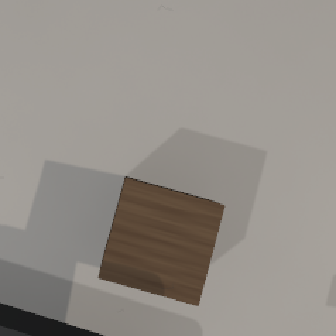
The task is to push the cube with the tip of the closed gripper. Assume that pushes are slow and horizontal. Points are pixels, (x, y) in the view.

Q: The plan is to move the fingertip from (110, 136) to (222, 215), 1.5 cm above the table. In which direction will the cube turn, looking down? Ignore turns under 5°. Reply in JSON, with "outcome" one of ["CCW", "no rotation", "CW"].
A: {"outcome": "CW"}
